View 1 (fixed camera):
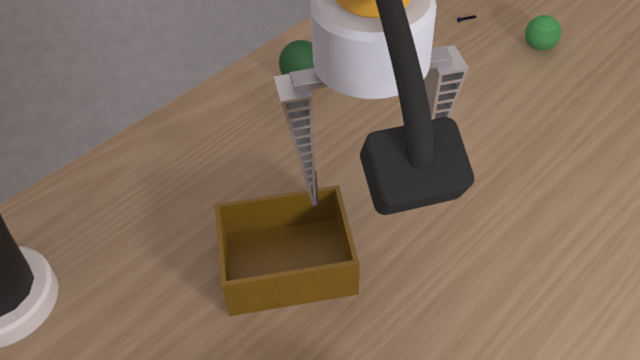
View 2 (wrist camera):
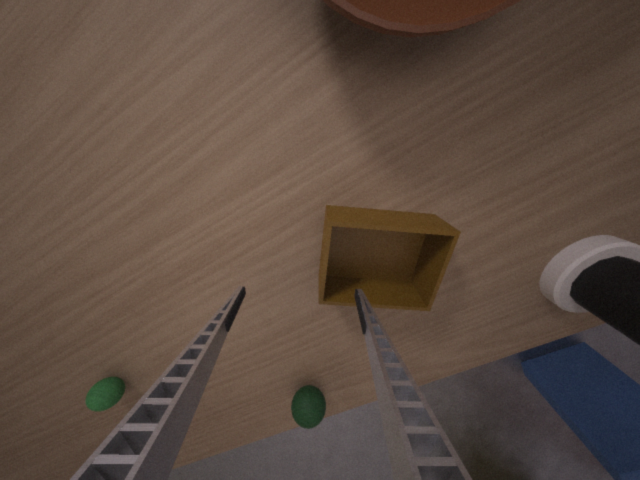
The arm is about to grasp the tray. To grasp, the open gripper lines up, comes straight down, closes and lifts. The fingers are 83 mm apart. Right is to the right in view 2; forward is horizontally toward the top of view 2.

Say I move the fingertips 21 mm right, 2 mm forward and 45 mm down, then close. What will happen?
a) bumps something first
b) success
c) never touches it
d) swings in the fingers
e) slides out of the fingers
b

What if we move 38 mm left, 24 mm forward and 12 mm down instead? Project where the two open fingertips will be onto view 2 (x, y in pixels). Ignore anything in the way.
(196, 255) and (305, 258)

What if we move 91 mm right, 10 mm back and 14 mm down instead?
(361, 288) and (459, 291)

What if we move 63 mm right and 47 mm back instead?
(327, 334) and (423, 336)

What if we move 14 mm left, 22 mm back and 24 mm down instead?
(241, 292) and (333, 294)
